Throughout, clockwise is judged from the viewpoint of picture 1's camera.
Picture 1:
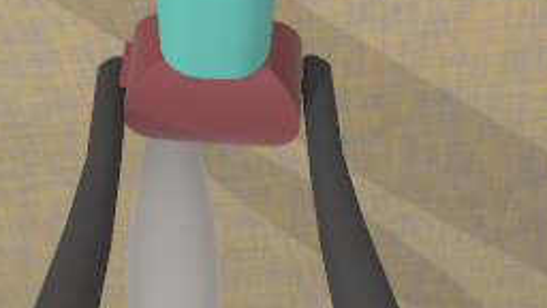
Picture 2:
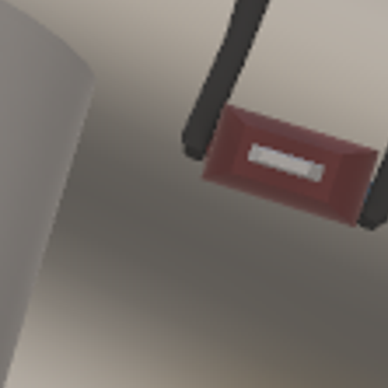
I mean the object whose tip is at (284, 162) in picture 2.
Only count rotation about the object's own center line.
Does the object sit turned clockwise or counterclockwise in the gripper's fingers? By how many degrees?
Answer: Clockwise, 5 degrees
